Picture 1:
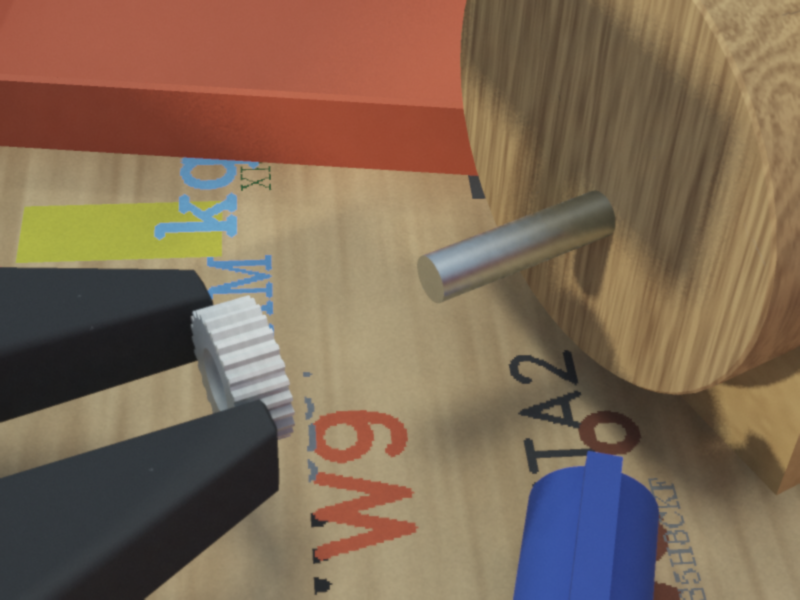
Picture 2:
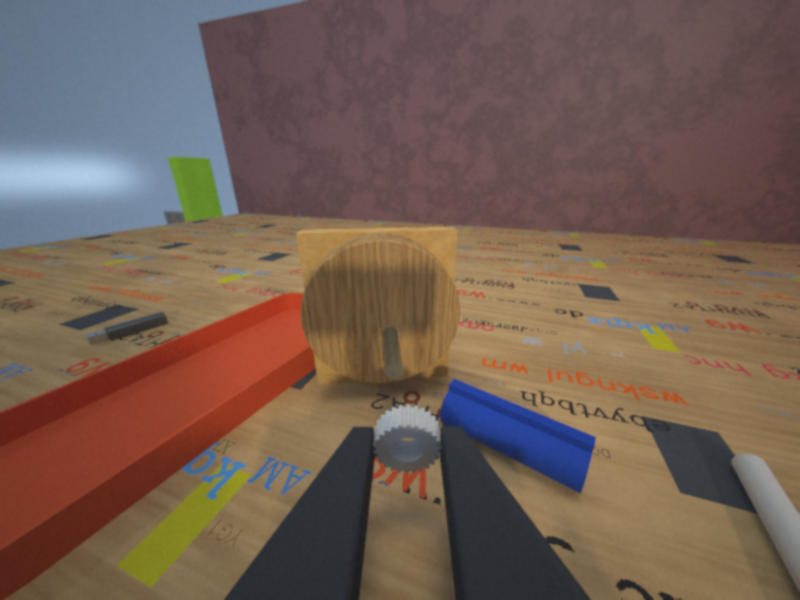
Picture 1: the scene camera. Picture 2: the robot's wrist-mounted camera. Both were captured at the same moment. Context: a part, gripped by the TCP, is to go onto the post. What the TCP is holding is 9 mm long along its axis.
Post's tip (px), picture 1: (430, 279)
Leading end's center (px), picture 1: (267, 366)

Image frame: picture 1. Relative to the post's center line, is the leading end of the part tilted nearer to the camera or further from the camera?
Nearer

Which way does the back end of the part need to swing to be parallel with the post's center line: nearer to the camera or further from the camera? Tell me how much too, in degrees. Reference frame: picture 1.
4° nearer
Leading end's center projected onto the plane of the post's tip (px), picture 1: (437, 298)
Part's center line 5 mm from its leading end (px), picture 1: (238, 375)

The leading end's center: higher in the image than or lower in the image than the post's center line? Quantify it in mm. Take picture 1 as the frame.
3.5 mm lower

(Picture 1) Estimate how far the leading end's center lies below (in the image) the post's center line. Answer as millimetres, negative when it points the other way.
+3.5
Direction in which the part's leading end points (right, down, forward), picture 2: [0.00, -0.40, 0.92]
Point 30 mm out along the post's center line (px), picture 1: (273, 340)
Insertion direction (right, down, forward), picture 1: [0.86, -0.34, 0.39]
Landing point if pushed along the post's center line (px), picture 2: (400, 375)
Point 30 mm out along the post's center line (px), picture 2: (399, 420)
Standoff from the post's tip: 32.5 mm
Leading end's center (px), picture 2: (407, 429)

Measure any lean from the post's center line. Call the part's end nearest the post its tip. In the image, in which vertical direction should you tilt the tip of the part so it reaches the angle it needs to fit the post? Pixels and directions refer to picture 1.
Up
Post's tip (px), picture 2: (394, 371)
